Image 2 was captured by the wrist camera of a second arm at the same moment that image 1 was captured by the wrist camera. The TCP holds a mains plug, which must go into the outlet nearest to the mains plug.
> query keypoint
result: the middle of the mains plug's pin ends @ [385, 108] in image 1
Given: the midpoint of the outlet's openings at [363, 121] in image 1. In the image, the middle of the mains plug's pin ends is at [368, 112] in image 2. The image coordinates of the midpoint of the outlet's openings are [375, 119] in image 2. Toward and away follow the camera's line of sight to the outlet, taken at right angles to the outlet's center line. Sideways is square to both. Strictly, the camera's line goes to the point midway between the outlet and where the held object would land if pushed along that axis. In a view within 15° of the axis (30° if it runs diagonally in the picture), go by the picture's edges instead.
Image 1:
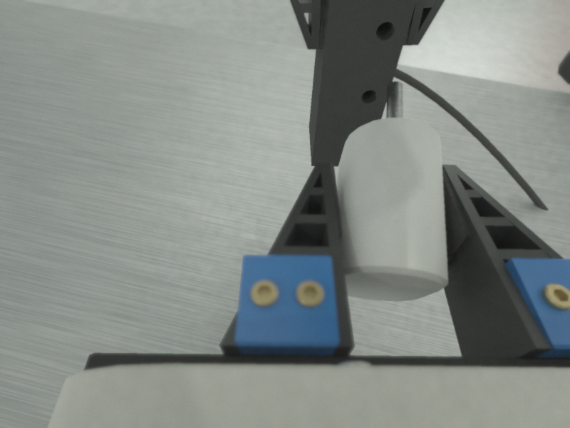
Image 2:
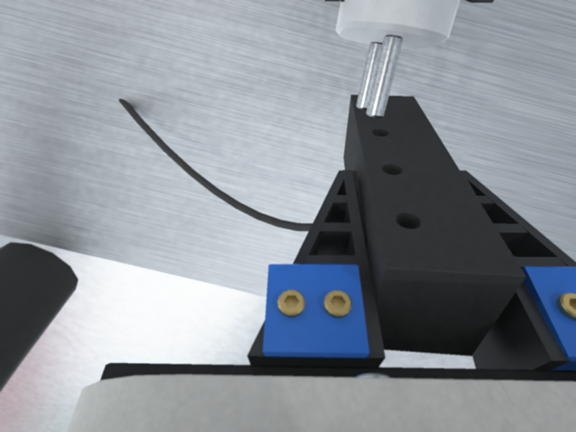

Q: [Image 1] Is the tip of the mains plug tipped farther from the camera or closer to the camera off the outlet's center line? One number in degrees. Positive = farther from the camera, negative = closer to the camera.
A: -11
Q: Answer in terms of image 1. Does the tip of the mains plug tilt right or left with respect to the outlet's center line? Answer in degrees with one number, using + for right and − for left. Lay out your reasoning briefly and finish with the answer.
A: Tip at [385, 108]
50 mm back along its center line: [381, 264]
If it were straight, that would be at [427, 244]
The difference has a component of 50.0 px left
At about 4.44 px/mm, that's 50.0 / 4.44 = 11.3 mm
Its tail end leans asin(11.3 / 50) = 13° that way, so its tip points right
Answer: 13
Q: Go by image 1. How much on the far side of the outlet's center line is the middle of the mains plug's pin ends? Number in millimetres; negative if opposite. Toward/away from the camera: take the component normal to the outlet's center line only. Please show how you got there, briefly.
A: Image 1: tip at [385, 108], outlet at [363, 121]
Image 2: tip at [368, 112], outlet at [375, 119]
Let g be the gap along the axis, d the offset away from image 1's camera, and s the offset to the right in image 1
s ≈ 7.8 mm
In image 1 it looks -2.0 mm out along the axis: 0.62 g + 0.78 d - 0.04 s = -2.0
In image 2 it looks 1.6 mm out along the axis: 0.93 g + 0.3 d - 0.22 s = 1.6
Solving: g = 5.7 mm, d = -6.7 mm
Answer: -6.7
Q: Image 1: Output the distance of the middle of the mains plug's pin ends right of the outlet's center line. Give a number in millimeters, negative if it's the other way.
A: 7.8
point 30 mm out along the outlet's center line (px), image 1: [377, 185]
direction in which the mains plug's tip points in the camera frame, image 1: [0.13, -0.92, 0.38]
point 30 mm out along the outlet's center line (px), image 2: [396, 3]
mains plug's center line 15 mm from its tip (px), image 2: [382, 51]
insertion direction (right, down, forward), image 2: [0.00, 0.78, 0.63]
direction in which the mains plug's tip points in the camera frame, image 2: [-0.15, 0.90, 0.40]
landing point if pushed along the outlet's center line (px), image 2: [365, 132]
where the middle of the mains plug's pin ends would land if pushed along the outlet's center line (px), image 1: [382, 97]
